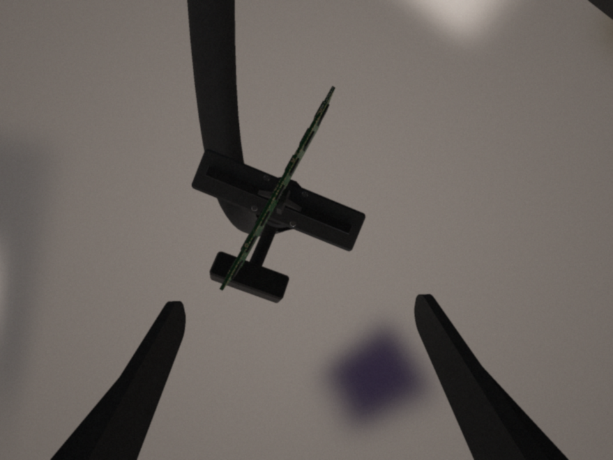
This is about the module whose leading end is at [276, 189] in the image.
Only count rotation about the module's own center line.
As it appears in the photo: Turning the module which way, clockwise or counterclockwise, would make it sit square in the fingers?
Counterclockwise
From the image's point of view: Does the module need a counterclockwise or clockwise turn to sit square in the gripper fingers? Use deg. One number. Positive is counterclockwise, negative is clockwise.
7.1
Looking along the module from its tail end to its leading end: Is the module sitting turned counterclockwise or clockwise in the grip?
Counterclockwise
